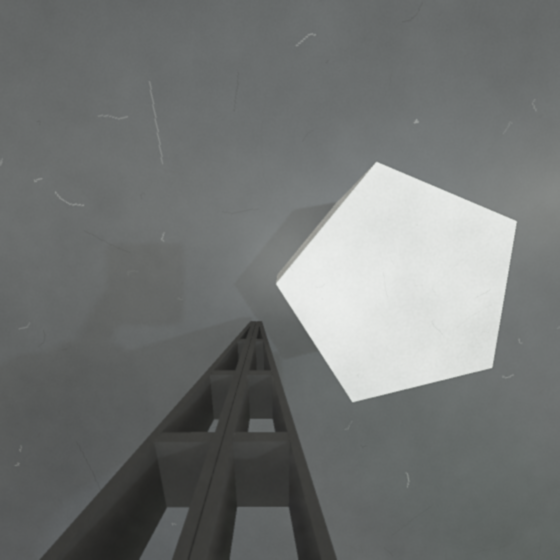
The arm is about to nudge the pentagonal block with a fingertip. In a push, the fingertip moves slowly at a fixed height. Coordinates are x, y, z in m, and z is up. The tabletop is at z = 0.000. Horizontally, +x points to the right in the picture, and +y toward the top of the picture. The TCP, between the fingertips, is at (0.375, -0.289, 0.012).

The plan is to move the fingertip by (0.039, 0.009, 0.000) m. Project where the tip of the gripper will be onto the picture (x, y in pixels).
(332, 314)

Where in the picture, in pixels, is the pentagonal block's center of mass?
(372, 283)

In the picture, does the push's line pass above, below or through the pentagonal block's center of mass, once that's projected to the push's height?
Below it

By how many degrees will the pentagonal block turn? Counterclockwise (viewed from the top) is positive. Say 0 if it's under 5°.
13

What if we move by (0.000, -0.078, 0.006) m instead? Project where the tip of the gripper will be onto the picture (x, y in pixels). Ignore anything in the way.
(256, 480)
